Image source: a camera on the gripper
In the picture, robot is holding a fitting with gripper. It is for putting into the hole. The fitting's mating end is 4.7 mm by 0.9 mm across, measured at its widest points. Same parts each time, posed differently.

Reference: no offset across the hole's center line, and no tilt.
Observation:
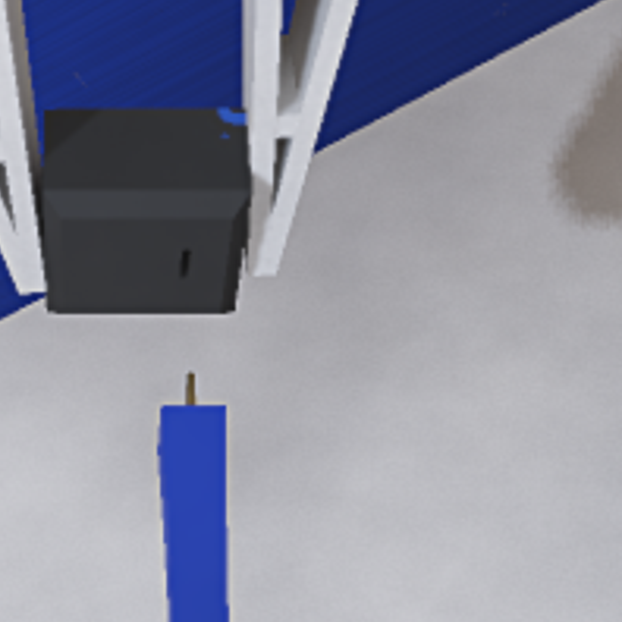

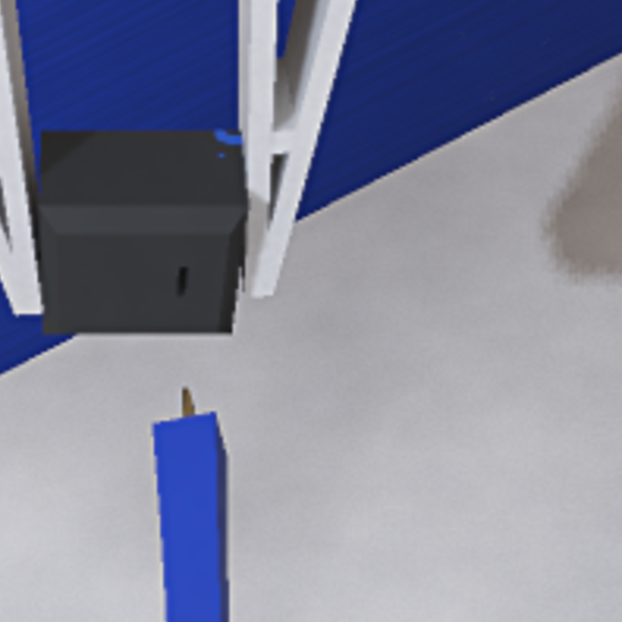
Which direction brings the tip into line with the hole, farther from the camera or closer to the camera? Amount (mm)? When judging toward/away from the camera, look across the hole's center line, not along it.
closer, 3.3 mm
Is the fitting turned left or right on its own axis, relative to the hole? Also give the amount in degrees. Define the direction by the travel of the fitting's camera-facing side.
left, 16°
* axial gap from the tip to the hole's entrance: 16.4 mm

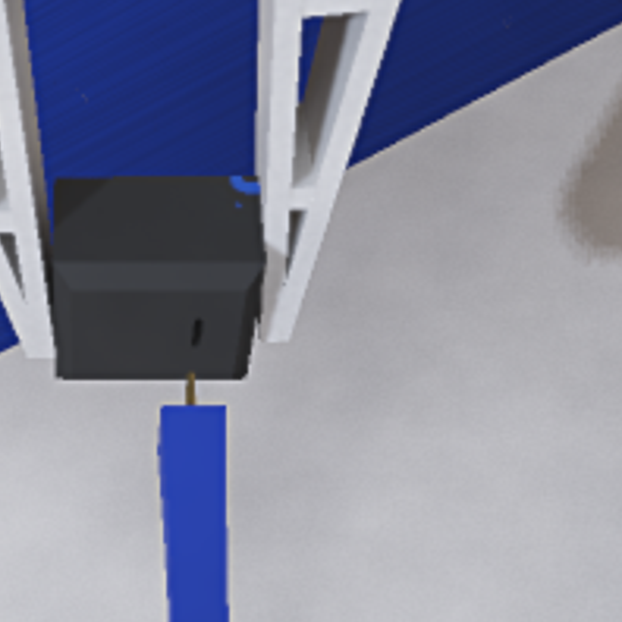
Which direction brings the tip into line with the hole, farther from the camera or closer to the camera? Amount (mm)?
farther, 1.8 mm
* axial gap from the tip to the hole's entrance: 9.4 mm

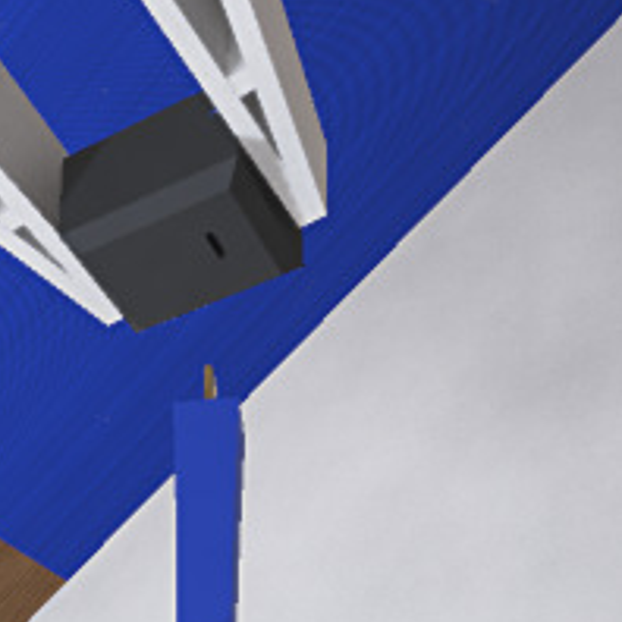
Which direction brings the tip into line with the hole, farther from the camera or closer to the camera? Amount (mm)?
farther, 1.9 mm
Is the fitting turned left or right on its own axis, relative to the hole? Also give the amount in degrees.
right, 20°
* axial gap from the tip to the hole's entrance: 22.4 mm

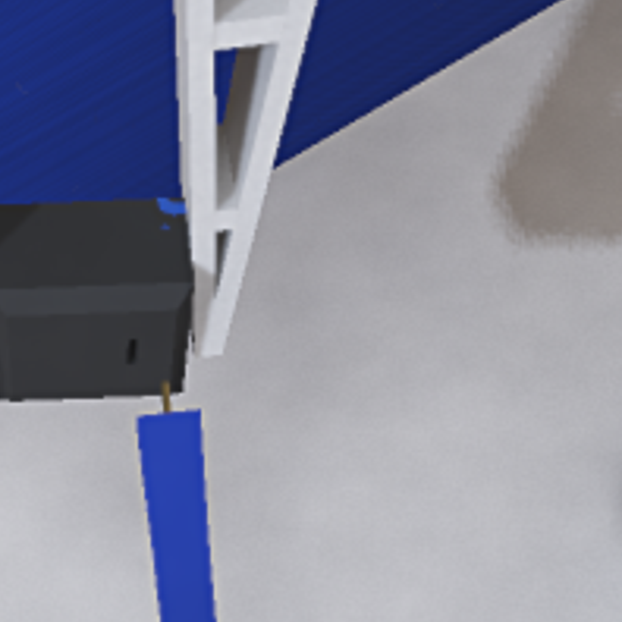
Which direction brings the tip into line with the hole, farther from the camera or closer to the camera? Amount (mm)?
farther, 3.9 mm
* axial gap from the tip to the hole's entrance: 10.2 mm

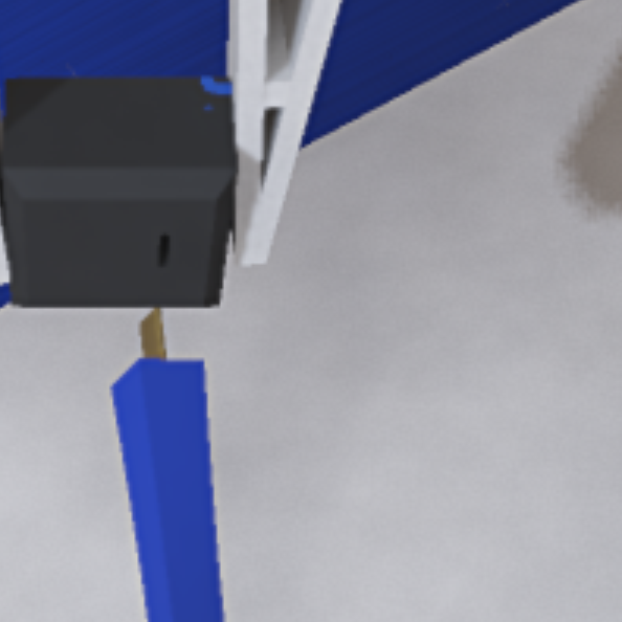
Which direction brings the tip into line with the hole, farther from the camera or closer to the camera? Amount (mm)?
farther, 2.1 mm
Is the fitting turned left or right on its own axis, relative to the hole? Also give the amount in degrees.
right, 19°
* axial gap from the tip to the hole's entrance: 11.2 mm

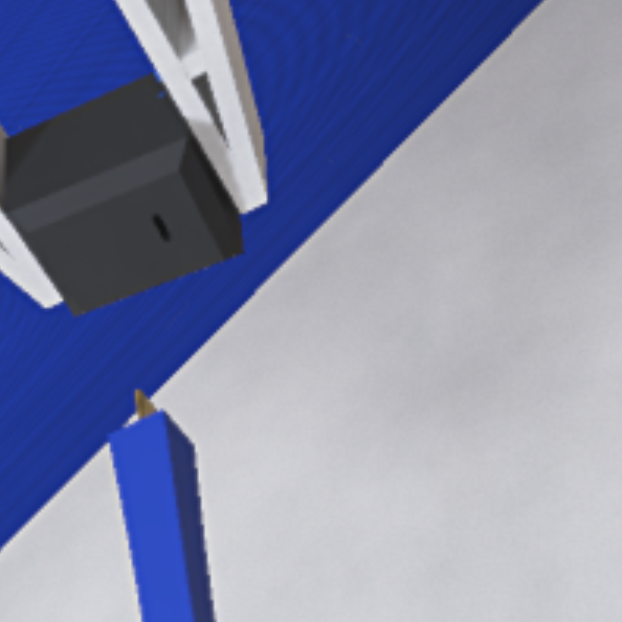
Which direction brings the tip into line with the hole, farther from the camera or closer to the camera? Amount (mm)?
closer, 2.5 mm
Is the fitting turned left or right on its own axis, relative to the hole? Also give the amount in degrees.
left, 5°
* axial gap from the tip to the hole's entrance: 25.5 mm

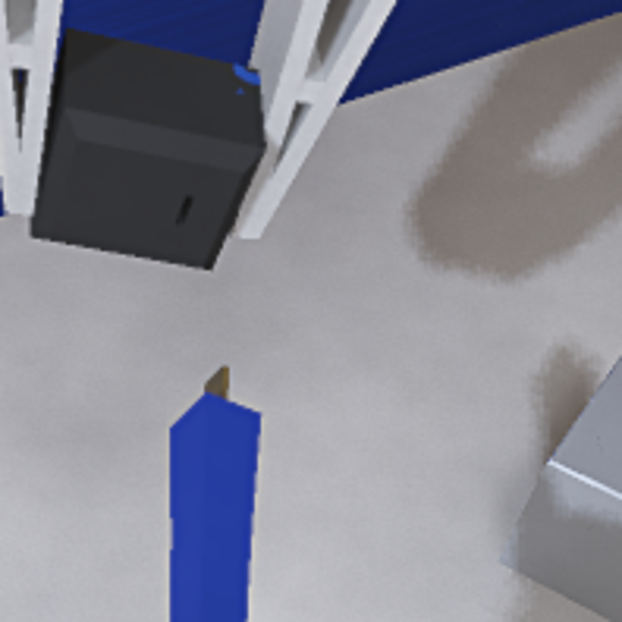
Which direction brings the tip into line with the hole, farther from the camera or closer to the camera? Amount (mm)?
closer, 1.0 mm
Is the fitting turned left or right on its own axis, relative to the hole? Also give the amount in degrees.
right, 14°
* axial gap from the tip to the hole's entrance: 25.8 mm
